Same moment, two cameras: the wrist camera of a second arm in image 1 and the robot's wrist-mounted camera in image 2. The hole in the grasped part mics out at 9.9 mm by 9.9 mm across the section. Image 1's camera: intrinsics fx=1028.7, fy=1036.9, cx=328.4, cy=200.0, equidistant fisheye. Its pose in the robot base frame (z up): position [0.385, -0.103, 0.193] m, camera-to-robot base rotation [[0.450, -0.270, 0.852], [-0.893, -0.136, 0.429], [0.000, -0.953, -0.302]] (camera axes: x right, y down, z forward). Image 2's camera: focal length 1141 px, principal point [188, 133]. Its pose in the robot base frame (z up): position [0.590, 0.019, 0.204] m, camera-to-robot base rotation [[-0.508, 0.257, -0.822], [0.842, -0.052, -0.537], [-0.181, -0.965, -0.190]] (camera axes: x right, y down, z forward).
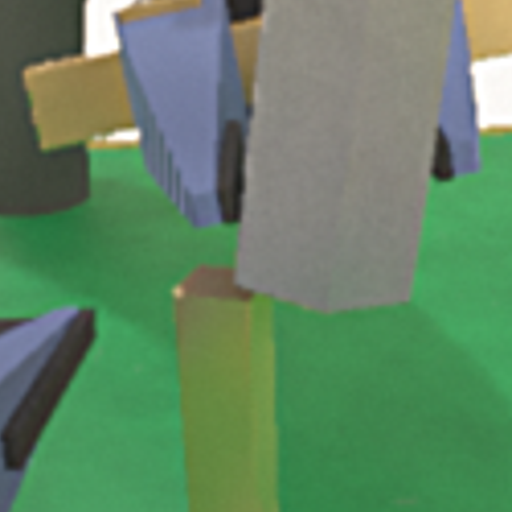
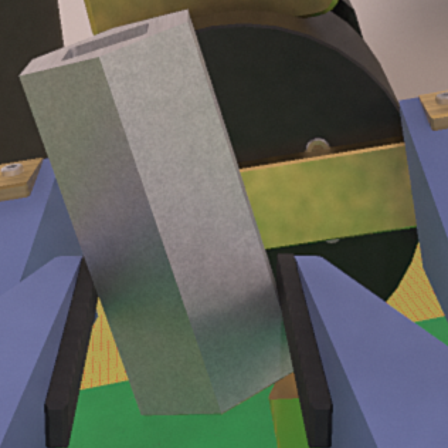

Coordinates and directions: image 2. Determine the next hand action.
Tilt the grasped part's rear end 8 degrees right, pivoting on its lower end. Twist it 16 degrees clockwise, as seen from its rear end. Move the grasped part 11.0 mm right and 3.2 mm to the near side. Then slide it straight on.
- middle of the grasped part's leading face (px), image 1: [319, 277]
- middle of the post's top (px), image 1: [223, 282]
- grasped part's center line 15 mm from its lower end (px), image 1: [336, 149]
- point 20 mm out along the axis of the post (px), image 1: [218, 113]
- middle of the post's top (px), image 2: [314, 379]
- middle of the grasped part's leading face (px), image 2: [219, 373]
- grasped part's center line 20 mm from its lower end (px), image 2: [167, 221]
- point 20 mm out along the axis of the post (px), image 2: [286, 217]
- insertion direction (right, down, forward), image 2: [0.18, 0.97, 0.19]
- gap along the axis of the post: 1.5 mm
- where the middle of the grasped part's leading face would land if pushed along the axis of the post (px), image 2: [221, 384]
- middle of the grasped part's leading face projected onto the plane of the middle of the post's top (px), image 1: [319, 290]

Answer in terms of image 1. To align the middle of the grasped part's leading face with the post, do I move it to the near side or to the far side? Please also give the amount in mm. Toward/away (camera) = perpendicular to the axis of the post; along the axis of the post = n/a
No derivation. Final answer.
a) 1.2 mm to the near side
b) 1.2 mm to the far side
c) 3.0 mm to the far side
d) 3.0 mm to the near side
c

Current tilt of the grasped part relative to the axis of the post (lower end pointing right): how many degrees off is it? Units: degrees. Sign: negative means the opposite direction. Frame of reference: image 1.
-7

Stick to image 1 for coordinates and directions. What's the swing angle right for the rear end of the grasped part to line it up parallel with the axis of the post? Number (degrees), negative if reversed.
-7
